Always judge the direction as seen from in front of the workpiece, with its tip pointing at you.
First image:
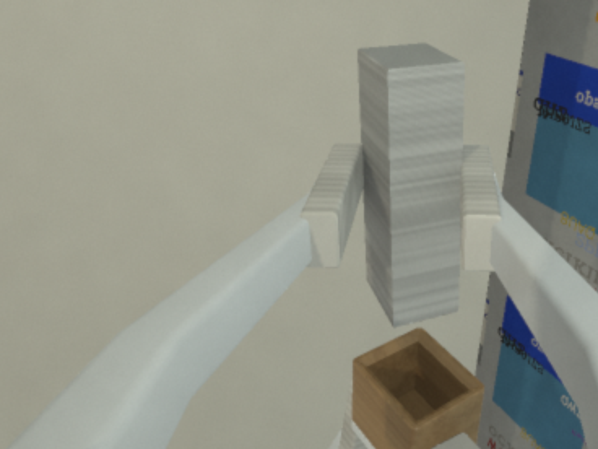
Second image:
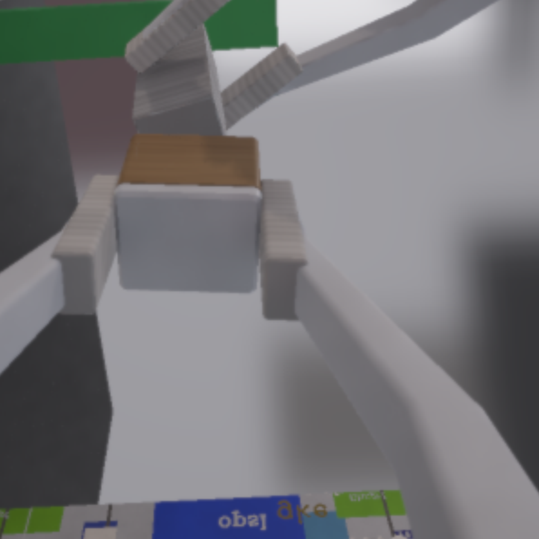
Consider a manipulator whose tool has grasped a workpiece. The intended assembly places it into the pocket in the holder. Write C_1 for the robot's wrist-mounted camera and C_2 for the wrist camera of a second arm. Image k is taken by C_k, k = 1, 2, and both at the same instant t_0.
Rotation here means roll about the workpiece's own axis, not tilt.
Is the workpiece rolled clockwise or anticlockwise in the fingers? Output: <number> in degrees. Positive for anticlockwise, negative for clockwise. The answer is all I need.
-24
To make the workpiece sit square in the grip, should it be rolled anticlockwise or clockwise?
Anticlockwise
